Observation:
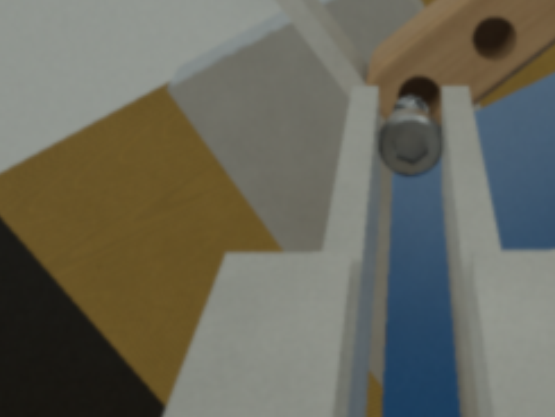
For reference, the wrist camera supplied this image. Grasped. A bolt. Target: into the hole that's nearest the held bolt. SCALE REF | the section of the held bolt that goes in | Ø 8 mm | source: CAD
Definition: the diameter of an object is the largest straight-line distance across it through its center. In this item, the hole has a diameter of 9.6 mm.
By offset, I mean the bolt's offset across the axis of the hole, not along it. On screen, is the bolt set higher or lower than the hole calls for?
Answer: lower
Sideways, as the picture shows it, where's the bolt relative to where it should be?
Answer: Too far left
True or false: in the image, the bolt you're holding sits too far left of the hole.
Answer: True
